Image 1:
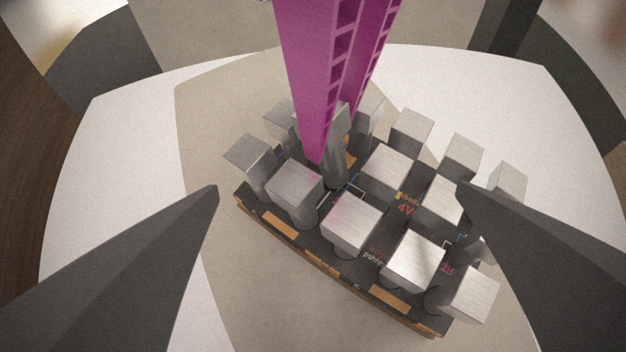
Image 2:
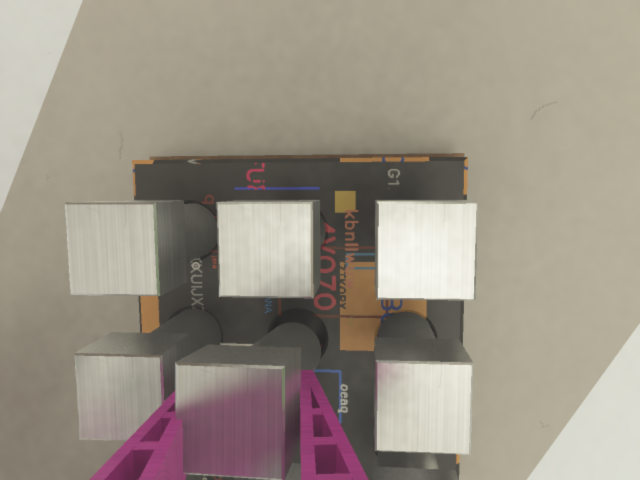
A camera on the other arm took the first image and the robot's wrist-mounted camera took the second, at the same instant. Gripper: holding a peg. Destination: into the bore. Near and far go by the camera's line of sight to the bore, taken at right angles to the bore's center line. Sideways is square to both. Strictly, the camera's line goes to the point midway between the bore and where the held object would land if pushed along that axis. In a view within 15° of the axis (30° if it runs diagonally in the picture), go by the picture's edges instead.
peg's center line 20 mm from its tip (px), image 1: x=332, y=162
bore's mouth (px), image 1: x=334, y=180
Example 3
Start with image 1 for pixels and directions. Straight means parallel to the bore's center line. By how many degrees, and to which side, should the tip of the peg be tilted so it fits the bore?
7° to the left
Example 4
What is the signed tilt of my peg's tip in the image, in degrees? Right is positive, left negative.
7°
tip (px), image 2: x=292, y=350
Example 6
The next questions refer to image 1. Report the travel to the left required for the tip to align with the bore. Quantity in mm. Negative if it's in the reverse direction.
+1
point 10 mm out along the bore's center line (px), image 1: x=334, y=173
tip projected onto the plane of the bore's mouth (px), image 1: x=336, y=182
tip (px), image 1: x=336, y=177
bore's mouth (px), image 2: x=297, y=338
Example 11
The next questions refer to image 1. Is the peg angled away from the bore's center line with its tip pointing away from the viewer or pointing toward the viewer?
toward
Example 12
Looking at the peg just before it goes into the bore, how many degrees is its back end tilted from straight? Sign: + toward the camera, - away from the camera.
-2°
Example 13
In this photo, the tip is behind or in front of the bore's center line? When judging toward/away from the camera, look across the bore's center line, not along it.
in front
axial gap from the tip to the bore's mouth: 7 mm
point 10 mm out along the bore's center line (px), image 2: x=293, y=347
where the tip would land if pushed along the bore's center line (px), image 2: x=295, y=344
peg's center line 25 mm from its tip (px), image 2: x=276, y=368
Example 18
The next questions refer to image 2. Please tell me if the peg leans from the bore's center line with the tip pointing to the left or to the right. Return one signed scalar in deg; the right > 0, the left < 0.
+5
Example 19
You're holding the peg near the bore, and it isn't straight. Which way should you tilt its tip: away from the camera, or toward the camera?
toward
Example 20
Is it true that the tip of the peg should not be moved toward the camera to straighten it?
No
